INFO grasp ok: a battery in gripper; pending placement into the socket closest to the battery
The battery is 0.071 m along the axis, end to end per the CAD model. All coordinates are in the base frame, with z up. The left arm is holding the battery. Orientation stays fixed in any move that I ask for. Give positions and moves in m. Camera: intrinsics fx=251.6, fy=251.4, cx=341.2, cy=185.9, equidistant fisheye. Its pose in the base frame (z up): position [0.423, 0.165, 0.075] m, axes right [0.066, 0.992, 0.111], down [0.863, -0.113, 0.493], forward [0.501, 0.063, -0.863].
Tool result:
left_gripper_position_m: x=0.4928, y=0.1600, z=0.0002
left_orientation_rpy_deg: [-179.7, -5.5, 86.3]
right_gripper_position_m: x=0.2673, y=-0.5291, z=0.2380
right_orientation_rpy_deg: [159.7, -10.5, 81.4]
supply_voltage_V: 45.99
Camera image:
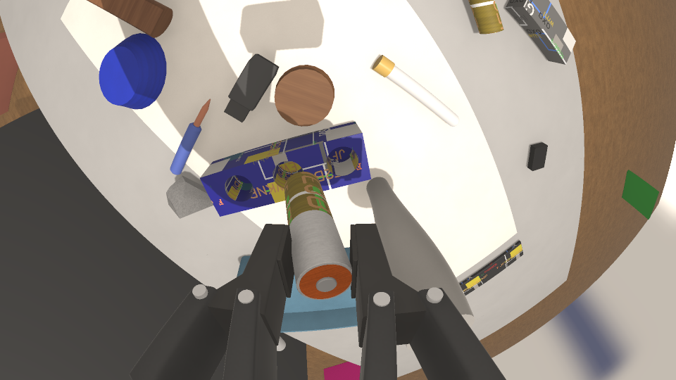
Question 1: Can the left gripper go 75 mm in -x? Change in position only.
x=-0.0750, y=0.0000, z=0.0000
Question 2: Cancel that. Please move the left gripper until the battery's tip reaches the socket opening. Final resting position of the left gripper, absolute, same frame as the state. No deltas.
x=0.4980, y=0.1488, z=-0.0282
